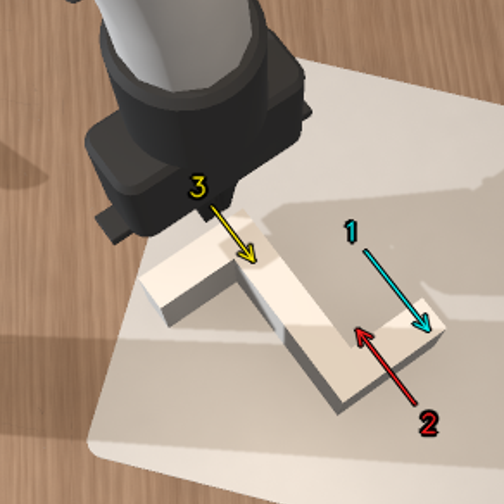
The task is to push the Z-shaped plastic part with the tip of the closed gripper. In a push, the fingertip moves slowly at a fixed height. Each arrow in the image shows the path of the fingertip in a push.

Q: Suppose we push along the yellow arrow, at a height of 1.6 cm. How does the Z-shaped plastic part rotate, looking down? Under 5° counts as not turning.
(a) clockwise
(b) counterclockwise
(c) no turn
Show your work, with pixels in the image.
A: The push goes from [212, 206] to [253, 260].
In the image, it goes mostly down.
The center of mass is at [291, 313].
The push's line passes through the center of mass.
Pushing down, through the center of mass, slides it with almost no turn.
Answer: c
